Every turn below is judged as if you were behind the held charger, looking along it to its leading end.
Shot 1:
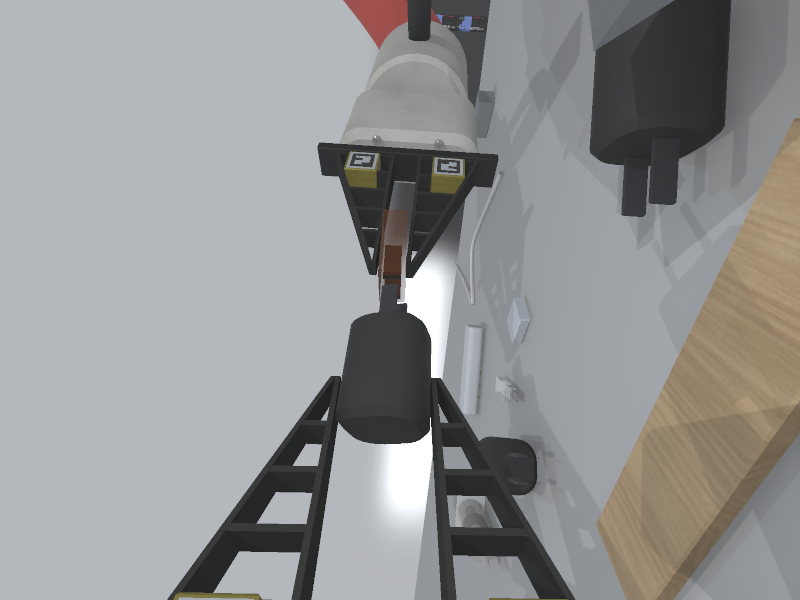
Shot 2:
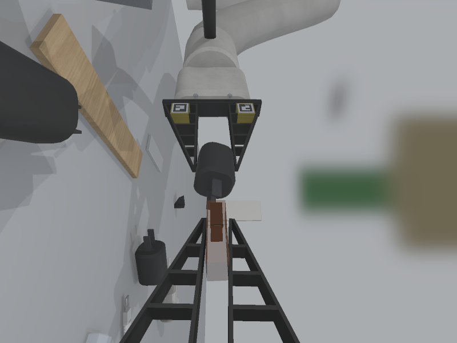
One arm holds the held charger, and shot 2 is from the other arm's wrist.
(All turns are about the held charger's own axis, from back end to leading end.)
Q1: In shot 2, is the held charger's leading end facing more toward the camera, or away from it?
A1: toward

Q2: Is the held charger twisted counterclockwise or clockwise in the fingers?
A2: counterclockwise
